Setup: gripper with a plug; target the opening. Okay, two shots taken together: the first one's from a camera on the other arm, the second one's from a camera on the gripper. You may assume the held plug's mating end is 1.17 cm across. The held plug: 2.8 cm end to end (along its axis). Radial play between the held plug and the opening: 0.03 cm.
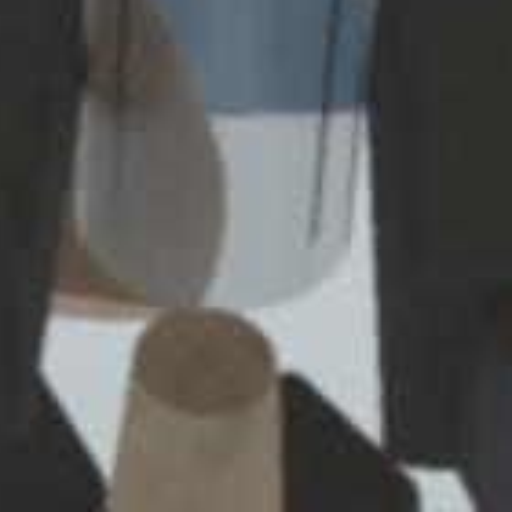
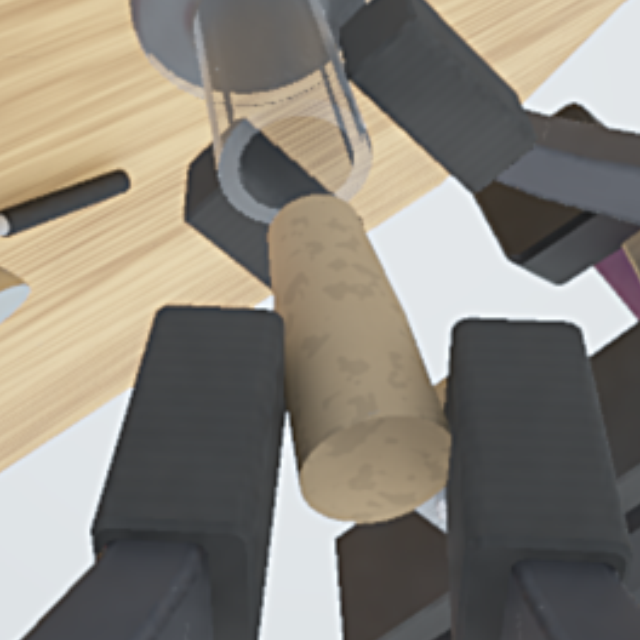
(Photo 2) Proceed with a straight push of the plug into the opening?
Yes. It's lined up and straight, so slide it straight in.
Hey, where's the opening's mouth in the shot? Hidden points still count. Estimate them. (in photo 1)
(214, 213)
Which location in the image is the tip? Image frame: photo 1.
(204, 359)
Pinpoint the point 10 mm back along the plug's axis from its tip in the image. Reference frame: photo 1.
(196, 483)
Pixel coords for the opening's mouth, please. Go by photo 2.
(296, 164)
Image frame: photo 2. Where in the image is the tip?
(314, 231)
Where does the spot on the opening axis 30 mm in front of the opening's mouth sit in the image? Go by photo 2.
(354, 379)
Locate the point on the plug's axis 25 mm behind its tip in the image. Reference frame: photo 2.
(369, 436)
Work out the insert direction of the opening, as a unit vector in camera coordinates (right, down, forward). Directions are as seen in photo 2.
[-0.19, -0.56, 0.80]
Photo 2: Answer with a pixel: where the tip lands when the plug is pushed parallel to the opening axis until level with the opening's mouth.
(296, 164)
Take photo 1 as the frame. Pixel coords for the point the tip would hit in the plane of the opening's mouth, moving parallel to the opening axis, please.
(214, 213)
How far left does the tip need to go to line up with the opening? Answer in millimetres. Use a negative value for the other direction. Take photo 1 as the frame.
0.0
